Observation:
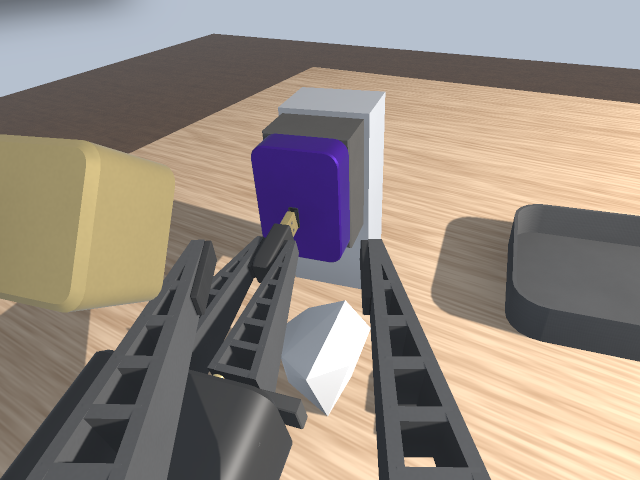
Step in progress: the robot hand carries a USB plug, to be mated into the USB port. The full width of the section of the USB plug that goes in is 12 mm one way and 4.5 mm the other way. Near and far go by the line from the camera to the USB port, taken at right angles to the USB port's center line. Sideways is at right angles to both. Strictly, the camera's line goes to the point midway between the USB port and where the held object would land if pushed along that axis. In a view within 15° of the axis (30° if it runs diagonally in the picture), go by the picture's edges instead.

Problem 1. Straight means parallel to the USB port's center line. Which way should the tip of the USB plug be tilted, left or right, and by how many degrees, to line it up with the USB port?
Right, 5 degrees
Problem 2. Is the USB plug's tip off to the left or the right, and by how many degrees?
The left, 5°
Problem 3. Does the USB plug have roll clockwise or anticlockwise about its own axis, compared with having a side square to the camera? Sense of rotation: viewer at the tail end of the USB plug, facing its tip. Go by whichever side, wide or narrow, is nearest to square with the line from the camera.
anticlockwise
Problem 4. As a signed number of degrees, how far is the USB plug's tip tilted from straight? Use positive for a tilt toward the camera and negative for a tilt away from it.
+9°
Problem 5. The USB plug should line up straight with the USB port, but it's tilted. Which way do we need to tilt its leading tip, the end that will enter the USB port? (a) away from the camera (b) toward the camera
a
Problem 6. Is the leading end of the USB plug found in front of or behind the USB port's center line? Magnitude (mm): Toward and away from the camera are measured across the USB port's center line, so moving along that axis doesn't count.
in front, 1.9 mm
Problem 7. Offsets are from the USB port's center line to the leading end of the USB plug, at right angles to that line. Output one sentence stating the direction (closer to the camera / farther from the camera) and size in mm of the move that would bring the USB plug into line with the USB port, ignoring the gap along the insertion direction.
Move it 1.9 mm farther from the camera.
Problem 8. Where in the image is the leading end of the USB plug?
[292, 219]
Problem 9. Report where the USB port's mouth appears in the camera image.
[294, 217]
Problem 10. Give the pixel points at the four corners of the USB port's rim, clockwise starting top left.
[289, 207], [297, 208], [299, 227], [290, 226]
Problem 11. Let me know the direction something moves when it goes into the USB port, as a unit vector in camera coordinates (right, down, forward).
[0.33, -0.56, 0.76]
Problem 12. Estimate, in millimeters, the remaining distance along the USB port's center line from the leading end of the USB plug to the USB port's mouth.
4.2 mm
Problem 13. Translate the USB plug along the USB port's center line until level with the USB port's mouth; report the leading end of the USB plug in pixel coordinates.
[295, 215]
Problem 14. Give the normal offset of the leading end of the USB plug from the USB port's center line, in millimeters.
1.9 mm
